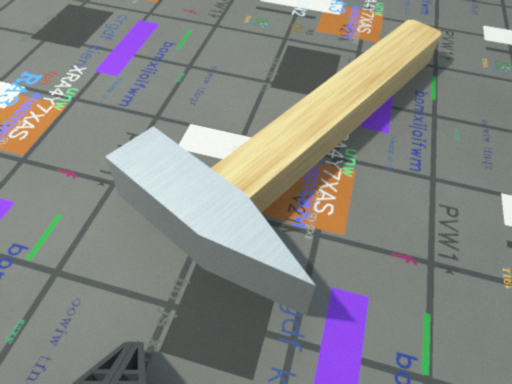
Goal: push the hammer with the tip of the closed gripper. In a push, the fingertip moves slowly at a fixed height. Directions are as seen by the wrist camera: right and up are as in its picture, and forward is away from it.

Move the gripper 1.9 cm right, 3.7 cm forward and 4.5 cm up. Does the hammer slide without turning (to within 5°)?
Yes

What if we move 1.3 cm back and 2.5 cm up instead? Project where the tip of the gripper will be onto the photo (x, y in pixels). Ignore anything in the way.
(123, 290)
